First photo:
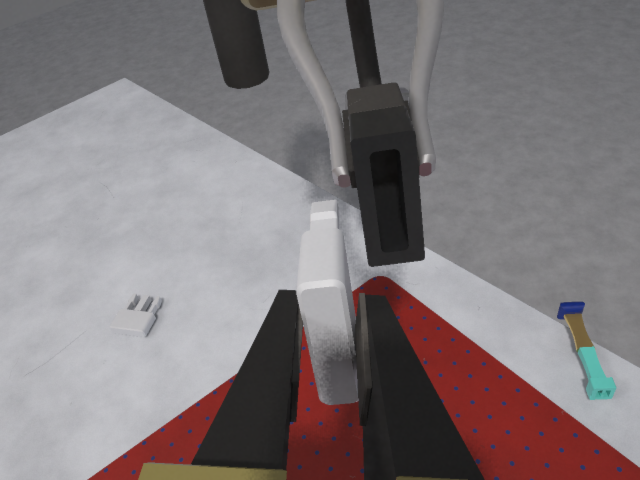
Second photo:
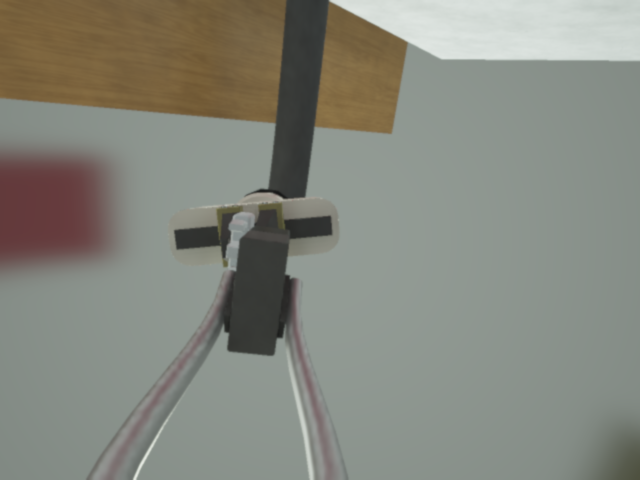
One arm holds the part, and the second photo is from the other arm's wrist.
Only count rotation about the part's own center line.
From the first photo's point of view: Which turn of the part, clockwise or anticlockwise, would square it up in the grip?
Clockwise
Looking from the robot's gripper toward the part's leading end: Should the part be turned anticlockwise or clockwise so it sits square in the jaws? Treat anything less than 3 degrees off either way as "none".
Clockwise
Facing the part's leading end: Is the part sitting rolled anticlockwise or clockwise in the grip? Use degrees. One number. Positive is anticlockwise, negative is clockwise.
-12
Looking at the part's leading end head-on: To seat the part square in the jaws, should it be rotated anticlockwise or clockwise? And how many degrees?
Anticlockwise, 12 degrees
